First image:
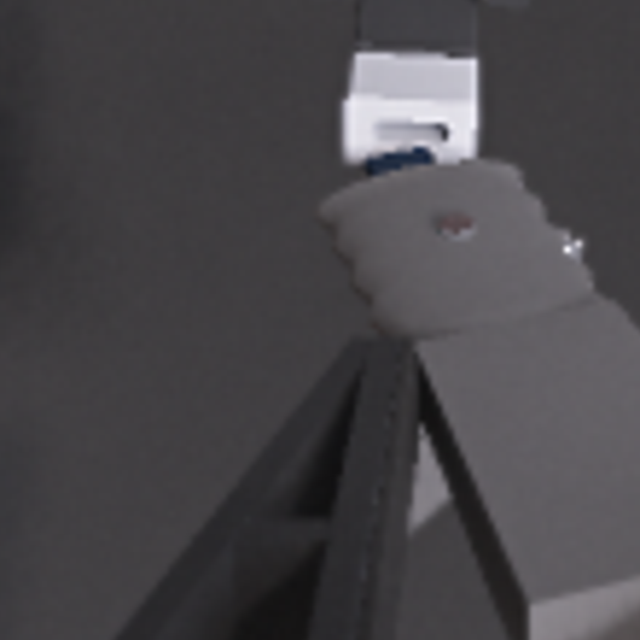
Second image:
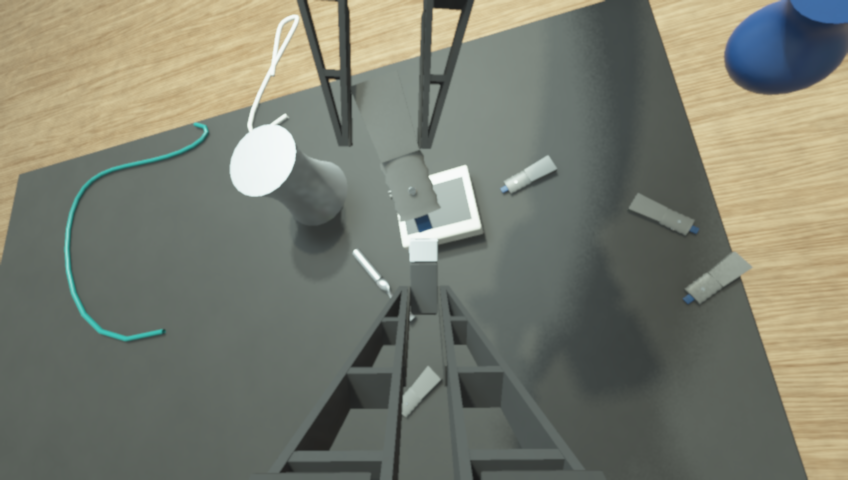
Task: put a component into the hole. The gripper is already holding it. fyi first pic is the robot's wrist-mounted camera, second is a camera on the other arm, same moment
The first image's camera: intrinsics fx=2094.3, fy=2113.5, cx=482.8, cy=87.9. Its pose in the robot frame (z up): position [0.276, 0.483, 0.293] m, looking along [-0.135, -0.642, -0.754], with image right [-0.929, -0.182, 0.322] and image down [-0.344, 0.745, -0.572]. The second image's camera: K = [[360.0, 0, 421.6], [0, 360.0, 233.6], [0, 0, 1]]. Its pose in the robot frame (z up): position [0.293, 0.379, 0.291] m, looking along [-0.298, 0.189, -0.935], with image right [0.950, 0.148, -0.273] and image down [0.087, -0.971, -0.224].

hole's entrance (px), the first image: (410, 132)
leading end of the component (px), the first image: (396, 157)
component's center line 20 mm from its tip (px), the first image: (495, 321)
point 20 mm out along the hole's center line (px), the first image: (399, 307)
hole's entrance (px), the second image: (423, 239)
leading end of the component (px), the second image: (426, 230)
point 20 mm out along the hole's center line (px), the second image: (422, 173)
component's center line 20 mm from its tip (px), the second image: (404, 168)
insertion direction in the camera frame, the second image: [0.01, 0.98, 0.18]
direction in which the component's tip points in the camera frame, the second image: [0.32, 0.92, 0.21]
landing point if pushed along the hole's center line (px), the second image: (426, 239)
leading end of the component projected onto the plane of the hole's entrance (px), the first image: (397, 137)

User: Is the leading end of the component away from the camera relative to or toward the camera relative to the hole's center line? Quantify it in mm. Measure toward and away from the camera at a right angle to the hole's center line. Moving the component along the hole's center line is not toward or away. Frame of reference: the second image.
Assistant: away, 0.4 mm

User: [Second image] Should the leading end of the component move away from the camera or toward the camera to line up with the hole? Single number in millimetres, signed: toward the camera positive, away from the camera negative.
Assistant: 0.4

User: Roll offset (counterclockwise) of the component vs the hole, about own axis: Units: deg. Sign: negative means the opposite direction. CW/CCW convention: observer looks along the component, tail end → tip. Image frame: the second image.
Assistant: 5.4

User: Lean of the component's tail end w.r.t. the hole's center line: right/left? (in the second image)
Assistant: left

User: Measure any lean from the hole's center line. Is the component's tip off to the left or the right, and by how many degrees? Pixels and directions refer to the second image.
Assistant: The right, 18.2°

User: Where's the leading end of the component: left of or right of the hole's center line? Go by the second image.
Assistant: right

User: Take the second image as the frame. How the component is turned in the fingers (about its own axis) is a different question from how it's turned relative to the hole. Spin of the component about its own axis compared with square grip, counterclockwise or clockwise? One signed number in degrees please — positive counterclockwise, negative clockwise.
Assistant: -0.5

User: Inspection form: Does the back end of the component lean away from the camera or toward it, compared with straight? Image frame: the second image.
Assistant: The back end leans 2.7° toward the camera.
